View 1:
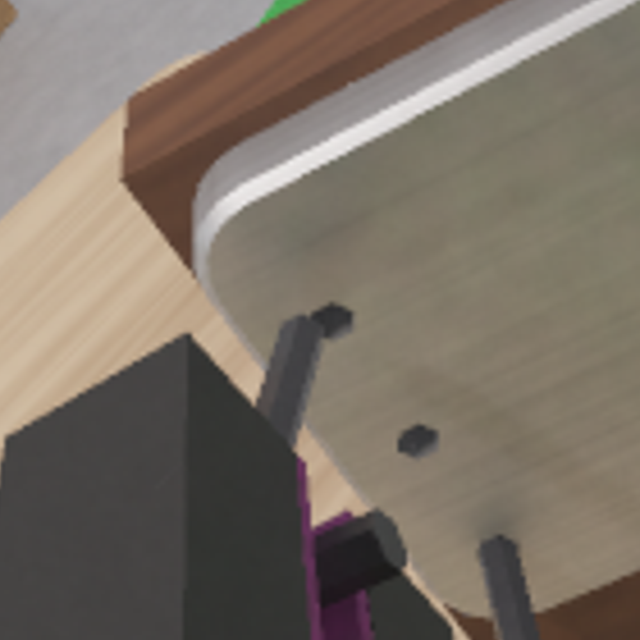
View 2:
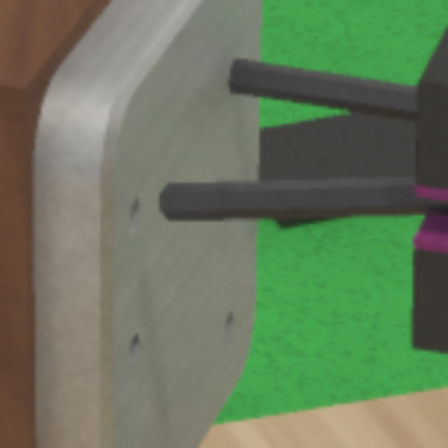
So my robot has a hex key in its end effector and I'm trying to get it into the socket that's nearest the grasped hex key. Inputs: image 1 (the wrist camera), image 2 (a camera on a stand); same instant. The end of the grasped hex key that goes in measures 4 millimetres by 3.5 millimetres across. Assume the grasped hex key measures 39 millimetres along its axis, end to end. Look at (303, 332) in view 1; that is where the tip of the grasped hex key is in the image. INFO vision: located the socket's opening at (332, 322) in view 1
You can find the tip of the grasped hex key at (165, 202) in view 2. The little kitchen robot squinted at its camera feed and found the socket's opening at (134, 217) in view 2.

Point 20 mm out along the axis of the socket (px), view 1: (353, 482)
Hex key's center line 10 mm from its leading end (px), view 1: (284, 393)
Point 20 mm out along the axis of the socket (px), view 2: (318, 245)
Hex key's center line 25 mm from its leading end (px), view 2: (385, 197)
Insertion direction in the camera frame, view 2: [-0.99, -0.16, 0.06]
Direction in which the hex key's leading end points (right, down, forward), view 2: [-0.96, -0.01, 0.27]
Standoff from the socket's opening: 4 mm
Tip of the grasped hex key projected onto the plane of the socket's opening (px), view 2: (130, 196)
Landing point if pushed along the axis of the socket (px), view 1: (300, 305)
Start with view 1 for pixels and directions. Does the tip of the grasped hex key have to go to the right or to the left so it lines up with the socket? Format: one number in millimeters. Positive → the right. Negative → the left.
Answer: +3
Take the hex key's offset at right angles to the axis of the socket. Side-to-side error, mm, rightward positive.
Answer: -3 mm
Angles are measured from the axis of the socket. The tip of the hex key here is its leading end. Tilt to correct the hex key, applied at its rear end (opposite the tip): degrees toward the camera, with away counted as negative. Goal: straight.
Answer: -10°
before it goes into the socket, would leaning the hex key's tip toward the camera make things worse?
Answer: no
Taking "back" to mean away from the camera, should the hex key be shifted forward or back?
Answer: back
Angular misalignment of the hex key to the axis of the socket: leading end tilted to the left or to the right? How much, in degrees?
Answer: Right, 11°
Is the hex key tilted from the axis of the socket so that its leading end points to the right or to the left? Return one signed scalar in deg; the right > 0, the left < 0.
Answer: +11
